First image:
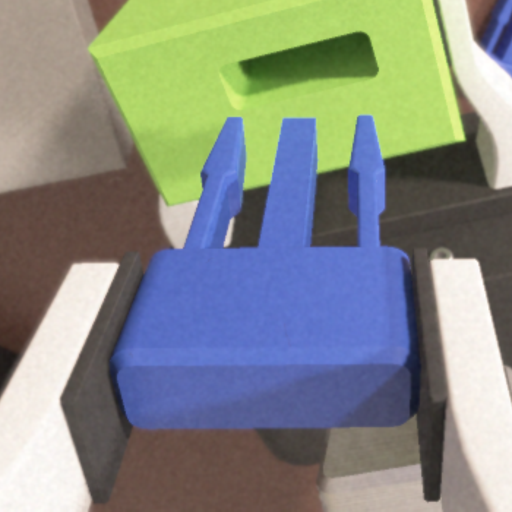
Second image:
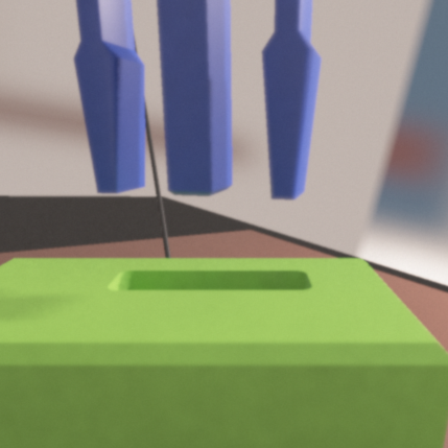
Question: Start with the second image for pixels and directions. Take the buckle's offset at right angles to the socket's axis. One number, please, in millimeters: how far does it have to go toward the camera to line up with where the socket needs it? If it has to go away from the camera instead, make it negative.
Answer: -5.1 mm

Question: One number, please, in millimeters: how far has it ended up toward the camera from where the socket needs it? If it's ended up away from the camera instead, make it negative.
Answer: +5.1 mm

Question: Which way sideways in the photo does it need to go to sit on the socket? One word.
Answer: right

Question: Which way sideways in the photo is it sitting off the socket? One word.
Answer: left

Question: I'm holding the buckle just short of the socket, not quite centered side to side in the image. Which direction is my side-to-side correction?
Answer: Rightward.
